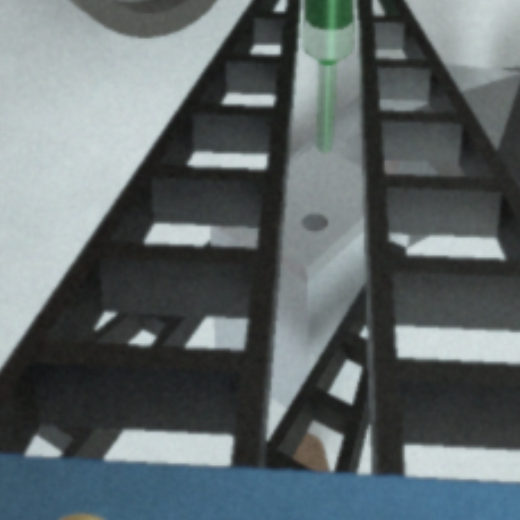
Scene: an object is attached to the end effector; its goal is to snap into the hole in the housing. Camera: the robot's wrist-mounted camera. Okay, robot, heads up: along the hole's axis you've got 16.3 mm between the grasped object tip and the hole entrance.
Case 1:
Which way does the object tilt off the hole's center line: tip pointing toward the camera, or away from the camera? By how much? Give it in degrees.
Away, 2.4°
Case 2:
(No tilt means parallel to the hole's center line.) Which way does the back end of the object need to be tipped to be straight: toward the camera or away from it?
The back end needs to be tipped away from the camera.
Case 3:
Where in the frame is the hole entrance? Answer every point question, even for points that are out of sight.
(314, 222)
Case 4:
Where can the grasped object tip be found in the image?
(324, 147)
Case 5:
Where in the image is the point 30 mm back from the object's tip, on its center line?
(328, 13)
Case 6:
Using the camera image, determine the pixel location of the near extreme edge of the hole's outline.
(314, 231)
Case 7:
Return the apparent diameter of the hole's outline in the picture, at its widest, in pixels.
26 px
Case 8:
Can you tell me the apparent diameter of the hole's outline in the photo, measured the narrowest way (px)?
18 px
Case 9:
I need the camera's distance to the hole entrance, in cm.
19.3 cm
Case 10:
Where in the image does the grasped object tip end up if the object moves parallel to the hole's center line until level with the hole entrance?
(324, 218)
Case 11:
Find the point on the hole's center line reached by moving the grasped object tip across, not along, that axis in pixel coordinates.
(314, 151)
